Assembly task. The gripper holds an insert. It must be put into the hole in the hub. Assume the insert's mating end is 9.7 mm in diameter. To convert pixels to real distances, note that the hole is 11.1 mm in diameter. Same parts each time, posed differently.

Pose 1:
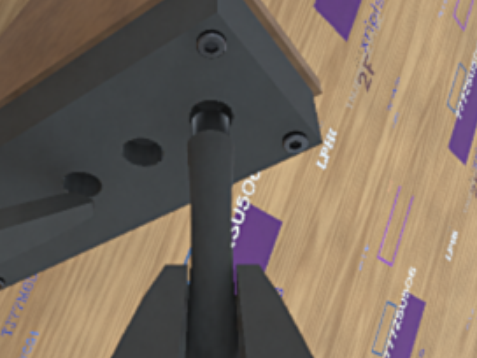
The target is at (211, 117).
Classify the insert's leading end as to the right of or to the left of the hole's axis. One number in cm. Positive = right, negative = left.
-0.01
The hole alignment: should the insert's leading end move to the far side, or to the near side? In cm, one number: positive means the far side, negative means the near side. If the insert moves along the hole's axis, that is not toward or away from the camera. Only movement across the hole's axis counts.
-0.19
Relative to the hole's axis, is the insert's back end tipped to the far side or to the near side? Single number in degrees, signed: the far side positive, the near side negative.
1
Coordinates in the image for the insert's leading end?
(210, 123)
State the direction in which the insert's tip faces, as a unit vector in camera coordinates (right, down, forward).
[-0.01, -0.72, 0.69]
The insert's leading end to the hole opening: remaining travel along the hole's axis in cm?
0.02 cm

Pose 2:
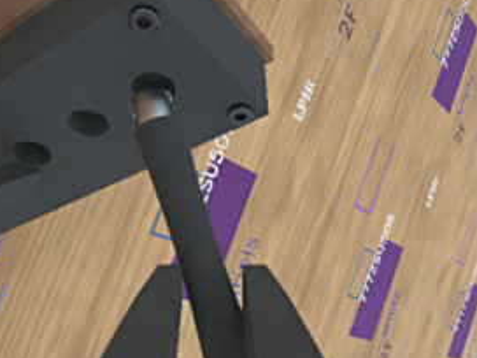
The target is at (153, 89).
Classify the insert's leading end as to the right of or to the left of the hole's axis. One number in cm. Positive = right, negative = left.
-0.05
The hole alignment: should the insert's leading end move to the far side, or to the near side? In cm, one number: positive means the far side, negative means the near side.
0.41
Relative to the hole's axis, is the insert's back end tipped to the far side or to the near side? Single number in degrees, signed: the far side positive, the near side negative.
7
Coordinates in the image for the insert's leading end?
(150, 99)
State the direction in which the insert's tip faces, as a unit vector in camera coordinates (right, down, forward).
[-0.30, -0.84, 0.45]
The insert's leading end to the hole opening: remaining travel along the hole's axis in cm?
0.73 cm

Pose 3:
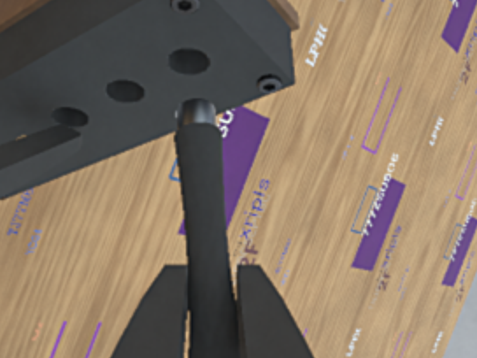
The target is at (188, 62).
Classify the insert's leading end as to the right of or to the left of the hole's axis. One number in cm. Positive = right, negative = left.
0.22
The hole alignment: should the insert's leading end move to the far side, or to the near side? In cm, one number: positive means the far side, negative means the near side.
0.10
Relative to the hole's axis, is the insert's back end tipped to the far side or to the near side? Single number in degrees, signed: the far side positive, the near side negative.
-8
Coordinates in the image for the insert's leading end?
(195, 110)
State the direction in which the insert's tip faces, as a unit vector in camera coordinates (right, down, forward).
[-0.08, -0.79, 0.61]
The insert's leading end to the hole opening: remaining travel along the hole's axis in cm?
1.61 cm

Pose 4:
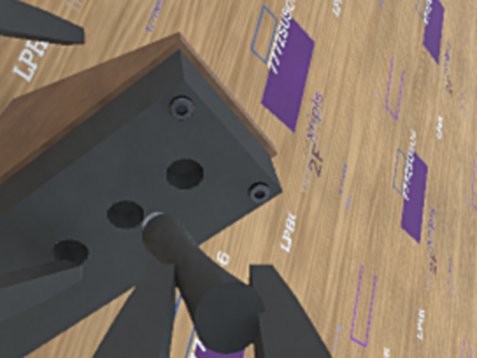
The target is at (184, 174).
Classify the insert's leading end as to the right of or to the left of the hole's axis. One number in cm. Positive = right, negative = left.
-0.88
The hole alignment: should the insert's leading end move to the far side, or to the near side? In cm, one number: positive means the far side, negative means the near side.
-0.86
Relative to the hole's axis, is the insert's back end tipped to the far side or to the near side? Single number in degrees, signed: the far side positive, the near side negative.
-28
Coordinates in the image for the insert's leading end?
(158, 228)
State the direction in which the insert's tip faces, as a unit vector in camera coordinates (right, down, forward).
[-0.25, -0.07, 0.96]
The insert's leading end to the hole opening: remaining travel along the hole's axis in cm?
1.26 cm

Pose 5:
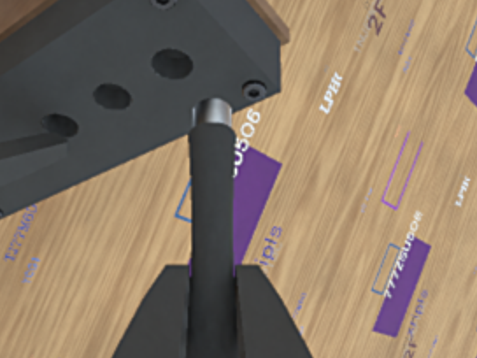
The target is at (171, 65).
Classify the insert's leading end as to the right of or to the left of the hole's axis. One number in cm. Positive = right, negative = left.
1.17
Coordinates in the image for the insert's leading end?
(212, 110)
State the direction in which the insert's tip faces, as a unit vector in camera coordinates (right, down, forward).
[0.00, -0.79, 0.61]
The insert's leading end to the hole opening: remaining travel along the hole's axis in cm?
1.56 cm

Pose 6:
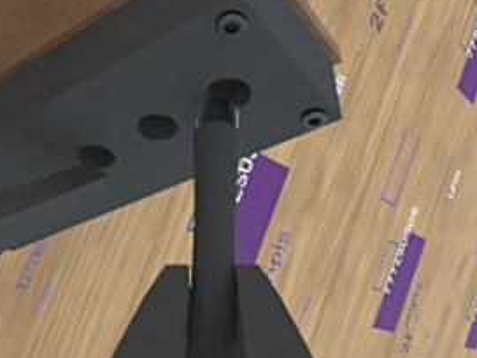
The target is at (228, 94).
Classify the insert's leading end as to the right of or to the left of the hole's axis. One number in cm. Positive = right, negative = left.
-0.27
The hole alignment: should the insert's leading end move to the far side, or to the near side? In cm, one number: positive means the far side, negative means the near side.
-0.40
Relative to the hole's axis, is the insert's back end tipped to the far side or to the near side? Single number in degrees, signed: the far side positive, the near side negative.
-1
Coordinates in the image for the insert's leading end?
(217, 110)
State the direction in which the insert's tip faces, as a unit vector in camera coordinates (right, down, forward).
[0.03, -0.79, 0.61]
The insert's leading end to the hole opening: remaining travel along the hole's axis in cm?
0.17 cm

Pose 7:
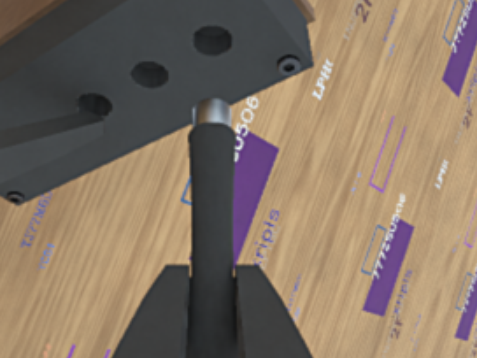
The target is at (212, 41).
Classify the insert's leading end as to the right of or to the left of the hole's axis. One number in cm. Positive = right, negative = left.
0.00
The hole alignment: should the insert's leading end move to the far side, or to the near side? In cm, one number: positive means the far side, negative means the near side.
0.00
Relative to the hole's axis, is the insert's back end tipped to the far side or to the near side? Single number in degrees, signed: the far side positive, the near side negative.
0
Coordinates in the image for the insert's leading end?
(212, 110)
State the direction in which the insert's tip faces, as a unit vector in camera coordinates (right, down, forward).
[0.00, -0.79, 0.61]
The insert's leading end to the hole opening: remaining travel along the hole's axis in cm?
2.59 cm

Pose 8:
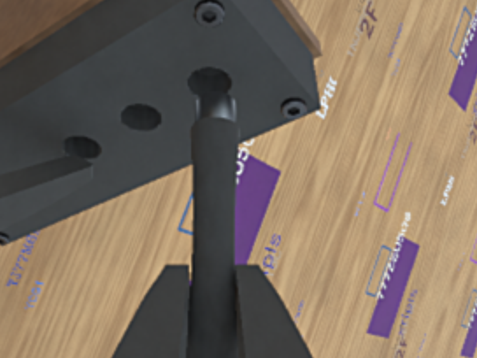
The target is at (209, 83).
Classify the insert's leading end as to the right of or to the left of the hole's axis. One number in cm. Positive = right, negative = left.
0.16
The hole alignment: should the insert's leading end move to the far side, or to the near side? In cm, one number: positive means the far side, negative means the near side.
0.00
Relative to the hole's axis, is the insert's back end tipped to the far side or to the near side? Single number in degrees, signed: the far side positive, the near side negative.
4
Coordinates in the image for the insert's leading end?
(215, 103)
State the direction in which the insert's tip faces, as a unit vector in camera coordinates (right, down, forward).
[0.02, -0.83, 0.56]
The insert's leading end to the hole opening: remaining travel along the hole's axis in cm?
0.67 cm
